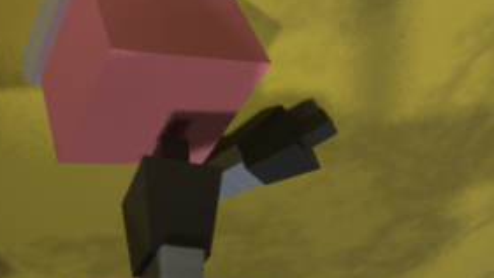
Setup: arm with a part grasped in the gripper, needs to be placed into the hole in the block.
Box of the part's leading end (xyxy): [151, 133, 189, 159]

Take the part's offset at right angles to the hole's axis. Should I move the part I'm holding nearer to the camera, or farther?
I should move it farther.

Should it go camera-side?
No.

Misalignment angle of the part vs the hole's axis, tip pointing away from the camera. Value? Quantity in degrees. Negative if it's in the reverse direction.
6

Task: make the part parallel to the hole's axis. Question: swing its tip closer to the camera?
Yes
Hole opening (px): [174, 131]
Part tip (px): [170, 146]

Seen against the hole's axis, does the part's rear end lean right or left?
Left

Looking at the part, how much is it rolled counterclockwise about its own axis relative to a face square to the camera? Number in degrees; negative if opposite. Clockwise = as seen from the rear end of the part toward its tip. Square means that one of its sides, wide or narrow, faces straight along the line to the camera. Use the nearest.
-16
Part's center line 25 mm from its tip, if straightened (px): [213, 259]

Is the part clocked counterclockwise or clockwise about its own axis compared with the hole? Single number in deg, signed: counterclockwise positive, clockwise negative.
8

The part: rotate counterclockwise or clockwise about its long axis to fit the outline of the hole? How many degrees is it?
Clockwise, 8°
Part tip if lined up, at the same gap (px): [185, 160]
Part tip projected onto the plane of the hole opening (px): [159, 117]

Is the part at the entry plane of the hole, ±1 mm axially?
No
